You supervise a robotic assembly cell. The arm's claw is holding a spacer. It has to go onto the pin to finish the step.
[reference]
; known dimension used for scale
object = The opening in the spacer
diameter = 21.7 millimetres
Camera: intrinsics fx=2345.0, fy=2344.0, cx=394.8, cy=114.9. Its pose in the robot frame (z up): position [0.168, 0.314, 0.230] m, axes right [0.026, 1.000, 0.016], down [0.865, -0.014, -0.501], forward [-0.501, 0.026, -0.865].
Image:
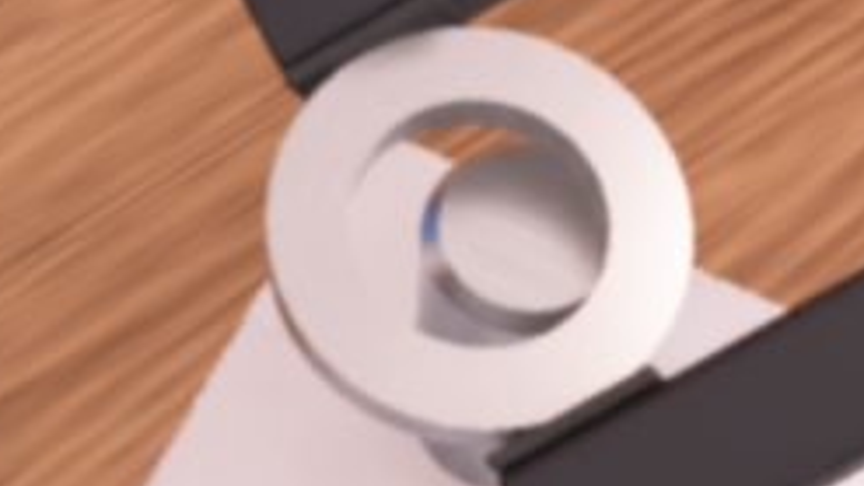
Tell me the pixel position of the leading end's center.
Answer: (472, 243)
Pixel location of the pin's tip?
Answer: (530, 227)
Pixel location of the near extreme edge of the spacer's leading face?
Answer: (445, 443)
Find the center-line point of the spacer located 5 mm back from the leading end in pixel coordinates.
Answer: (479, 223)
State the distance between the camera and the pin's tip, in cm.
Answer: 20.1 cm
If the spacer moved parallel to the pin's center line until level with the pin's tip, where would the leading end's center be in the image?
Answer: (471, 257)
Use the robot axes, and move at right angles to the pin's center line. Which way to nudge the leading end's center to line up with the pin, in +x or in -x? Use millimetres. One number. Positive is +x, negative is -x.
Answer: -3
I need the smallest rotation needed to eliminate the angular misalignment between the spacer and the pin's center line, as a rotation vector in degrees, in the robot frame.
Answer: [4, -7, 0]
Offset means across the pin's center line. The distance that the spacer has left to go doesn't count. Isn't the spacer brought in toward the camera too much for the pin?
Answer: Yes
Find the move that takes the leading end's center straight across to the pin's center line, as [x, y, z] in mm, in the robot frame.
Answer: [-2.8, 5.2, 0.0]
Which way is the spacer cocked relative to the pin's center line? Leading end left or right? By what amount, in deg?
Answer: left, 5°
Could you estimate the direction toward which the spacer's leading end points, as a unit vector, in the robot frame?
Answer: [-0.13, -0.07, -0.99]
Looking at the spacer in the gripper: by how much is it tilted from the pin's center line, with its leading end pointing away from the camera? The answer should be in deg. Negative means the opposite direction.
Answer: 7
